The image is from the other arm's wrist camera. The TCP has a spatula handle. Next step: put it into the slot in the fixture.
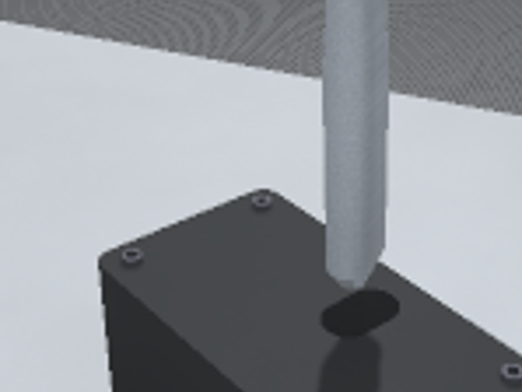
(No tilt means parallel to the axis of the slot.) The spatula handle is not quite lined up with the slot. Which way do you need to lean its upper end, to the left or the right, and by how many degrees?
To the right, 2.9°
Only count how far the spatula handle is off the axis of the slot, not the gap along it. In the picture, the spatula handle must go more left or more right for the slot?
More right
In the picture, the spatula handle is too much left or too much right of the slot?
Too much left
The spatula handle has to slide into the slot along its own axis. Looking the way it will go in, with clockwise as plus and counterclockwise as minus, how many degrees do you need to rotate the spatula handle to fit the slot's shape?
+24.4°
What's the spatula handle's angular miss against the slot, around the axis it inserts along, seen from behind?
24.4 degrees counterclockwise
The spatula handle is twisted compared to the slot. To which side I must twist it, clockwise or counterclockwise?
Clockwise
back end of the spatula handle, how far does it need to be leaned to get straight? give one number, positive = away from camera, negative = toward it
+2.7°
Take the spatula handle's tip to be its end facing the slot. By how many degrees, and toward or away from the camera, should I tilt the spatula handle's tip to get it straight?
2.7 degrees, toward the camera.
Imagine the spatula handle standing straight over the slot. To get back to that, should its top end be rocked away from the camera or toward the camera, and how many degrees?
Away from the camera, 2.7 degrees.
